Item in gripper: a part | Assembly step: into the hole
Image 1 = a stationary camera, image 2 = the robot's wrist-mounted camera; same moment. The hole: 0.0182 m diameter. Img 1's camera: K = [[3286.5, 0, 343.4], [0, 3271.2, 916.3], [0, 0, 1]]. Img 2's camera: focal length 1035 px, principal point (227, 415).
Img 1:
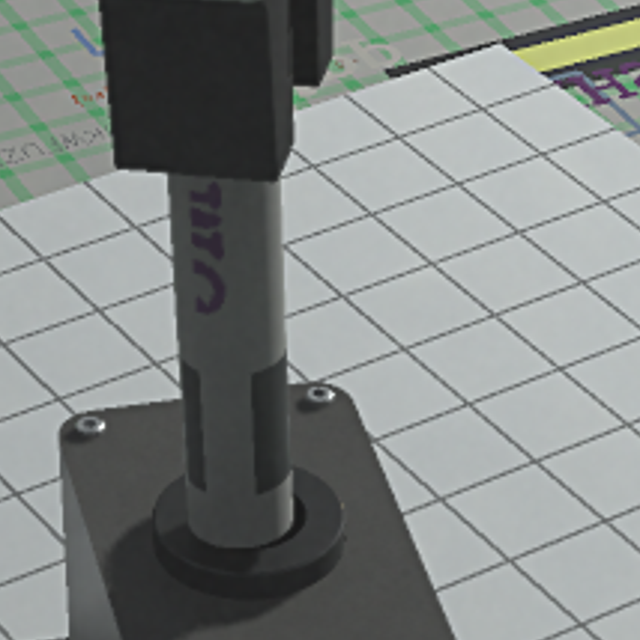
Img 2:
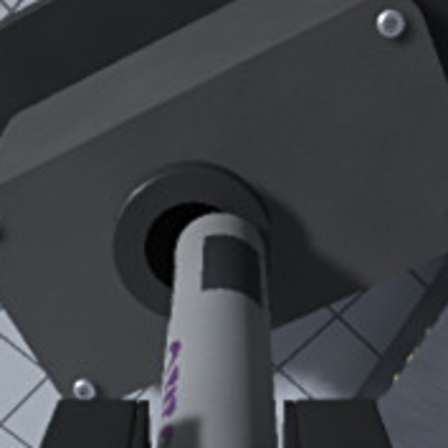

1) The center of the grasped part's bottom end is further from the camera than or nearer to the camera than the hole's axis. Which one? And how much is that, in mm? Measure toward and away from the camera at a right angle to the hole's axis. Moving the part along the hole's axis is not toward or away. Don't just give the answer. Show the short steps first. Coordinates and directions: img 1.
Img 1: tip at (240, 518), hole at (248, 514)
Img 2: tip at (220, 255), hole at (193, 248)
Let g be the gap along the axis, d the offset away from img 1's camera, and s the offset to the right in img 1
s ≈ -1.3 mm
In img 1 it looks -0.6 mm out along the axis: 0.79 g + 0.61 d = -0.6
In img 2 it looks 5.0 mm across the axis (right is positive): -0.98 d - 0.22 s = 5.0
Solving: g = 3.0 mm, d = -4.8 mm
=> 4.8 mm nearer

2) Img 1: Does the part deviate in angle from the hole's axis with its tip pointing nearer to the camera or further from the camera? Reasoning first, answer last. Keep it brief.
If it were straight, the part would be seen about 52° from end-on
It's seen about 55° from end-on
Its back end leans 55 - 52 = 3° further from the camera, so its tip points nearer to the camera
=> Nearer

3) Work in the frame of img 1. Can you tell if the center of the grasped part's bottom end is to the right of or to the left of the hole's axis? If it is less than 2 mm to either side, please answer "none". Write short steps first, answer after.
Tip at (240, 518), hole at (248, 514)
Gap along the axis ≈ 3.0 mm
Pushed straight in, it lands at (240, 533)
Its miss has a component of 8.1 px to the left
Scale that way ≈ 6.39 px/mm
Offset = 8.1 / 6.39 = 1.3 mm
=> none
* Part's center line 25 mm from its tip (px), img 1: (233, 381)
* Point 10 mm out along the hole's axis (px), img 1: (248, 463)
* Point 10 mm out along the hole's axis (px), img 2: (193, 269)
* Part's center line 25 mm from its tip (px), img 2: (219, 317)
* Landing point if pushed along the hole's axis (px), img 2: (219, 249)

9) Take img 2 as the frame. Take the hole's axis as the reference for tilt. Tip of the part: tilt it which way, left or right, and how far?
2° to the left

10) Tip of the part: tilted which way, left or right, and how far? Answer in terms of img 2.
2° to the right
